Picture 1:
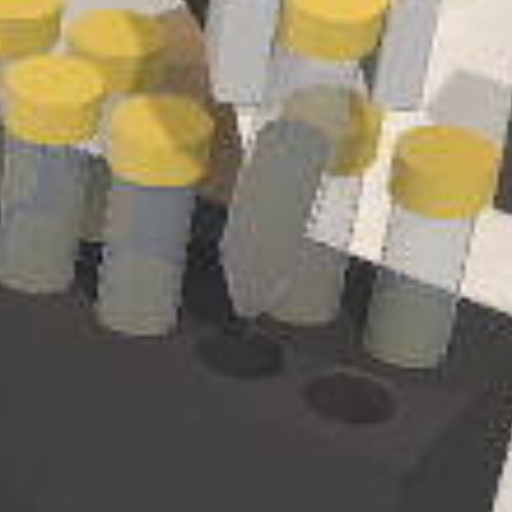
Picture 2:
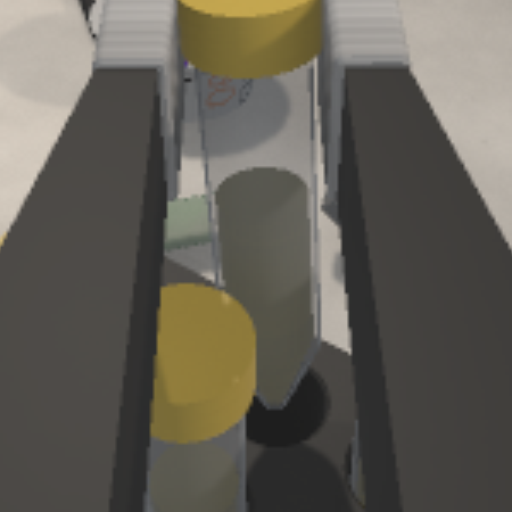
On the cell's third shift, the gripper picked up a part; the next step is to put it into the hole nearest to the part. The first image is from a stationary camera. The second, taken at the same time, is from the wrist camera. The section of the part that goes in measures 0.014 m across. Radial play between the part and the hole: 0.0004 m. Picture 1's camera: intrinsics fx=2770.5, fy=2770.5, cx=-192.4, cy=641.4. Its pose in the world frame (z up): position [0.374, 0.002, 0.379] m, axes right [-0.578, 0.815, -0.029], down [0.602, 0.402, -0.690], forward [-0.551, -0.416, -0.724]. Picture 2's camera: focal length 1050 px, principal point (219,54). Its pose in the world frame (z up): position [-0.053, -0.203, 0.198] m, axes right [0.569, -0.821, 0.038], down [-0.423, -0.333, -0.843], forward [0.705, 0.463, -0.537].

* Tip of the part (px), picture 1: (246,312)
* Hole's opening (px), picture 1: (241,351)
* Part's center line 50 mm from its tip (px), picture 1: (310,76)
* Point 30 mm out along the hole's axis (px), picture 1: (267,200)
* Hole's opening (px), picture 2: (276,400)
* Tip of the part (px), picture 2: (274,400)
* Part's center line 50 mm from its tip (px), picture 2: (256,108)
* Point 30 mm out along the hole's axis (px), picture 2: (278,267)
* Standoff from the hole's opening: 5.4 mm
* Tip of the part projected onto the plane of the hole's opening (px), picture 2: (274,422)
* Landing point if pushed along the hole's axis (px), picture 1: (242,339)

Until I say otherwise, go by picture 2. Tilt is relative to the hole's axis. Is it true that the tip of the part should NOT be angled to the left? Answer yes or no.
no

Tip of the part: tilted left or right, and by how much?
Right by 3°

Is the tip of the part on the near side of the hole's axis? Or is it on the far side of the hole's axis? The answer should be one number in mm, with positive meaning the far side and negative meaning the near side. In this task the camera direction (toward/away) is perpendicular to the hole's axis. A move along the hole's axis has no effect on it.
-3.7

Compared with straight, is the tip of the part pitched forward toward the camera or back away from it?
The tip is pitched forward toward the camera.

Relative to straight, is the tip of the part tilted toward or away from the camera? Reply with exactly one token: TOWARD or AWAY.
TOWARD

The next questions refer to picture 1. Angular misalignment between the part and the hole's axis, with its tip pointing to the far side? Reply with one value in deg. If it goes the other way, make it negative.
+8

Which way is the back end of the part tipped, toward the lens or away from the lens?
Toward the lens
